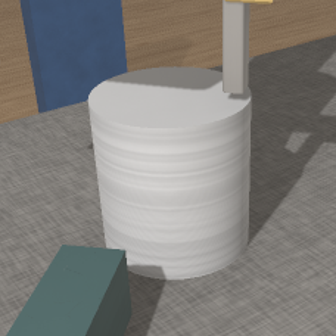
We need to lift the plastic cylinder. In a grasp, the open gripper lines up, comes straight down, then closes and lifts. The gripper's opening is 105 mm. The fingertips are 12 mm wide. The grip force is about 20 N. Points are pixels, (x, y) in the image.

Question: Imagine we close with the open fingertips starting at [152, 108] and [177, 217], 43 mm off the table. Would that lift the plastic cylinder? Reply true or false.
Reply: true
